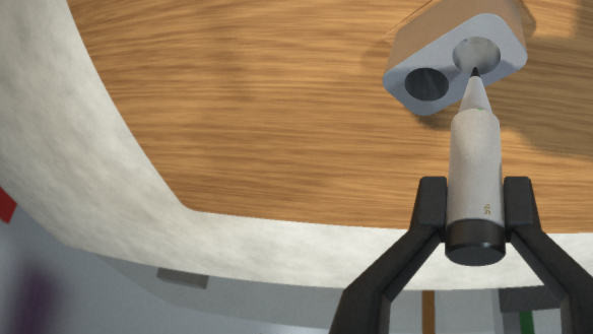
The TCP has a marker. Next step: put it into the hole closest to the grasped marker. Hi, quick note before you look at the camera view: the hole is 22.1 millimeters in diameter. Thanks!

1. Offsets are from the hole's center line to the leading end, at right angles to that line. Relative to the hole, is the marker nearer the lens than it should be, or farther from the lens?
Farther
